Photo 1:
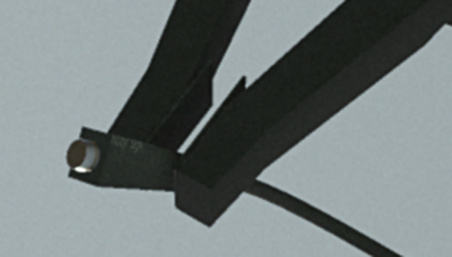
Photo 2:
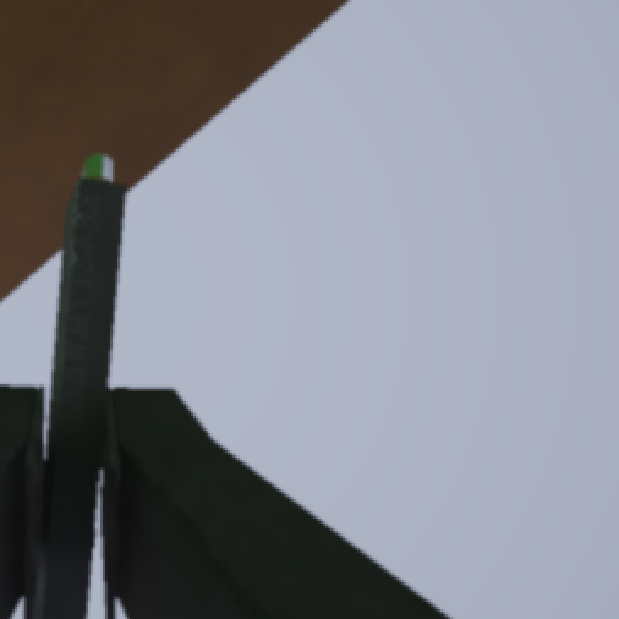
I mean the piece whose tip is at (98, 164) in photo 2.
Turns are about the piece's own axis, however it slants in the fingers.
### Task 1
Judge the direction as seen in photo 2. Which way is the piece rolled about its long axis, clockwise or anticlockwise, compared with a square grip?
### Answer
Clockwise

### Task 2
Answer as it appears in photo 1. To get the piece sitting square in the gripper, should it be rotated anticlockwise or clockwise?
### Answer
Clockwise

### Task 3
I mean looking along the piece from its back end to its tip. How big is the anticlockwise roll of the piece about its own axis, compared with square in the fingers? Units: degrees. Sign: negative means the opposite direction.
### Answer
-11.3

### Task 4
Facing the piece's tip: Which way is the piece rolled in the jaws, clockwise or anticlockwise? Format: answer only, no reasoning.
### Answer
Anticlockwise
